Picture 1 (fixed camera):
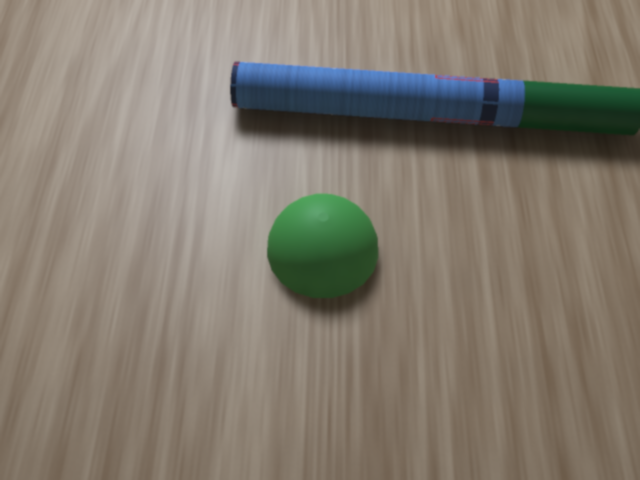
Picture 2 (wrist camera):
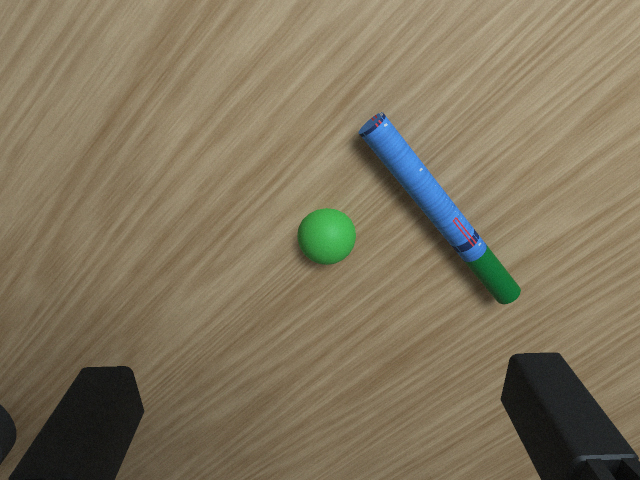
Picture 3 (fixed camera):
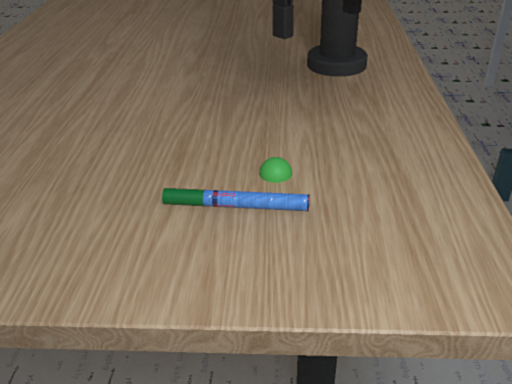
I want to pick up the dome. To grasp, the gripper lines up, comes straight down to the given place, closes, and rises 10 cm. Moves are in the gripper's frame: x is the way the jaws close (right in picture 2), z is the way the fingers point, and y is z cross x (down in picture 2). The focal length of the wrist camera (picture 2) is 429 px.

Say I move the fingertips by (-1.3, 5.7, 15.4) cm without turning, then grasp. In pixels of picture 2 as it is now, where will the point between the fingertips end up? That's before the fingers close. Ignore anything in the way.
(297, 261)

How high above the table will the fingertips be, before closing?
1.1 cm

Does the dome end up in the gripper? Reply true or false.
false

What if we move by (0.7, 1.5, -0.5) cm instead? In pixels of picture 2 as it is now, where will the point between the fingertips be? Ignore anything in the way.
(354, 452)

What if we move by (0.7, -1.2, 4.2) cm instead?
(343, 242)

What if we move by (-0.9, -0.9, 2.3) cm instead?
(281, 287)
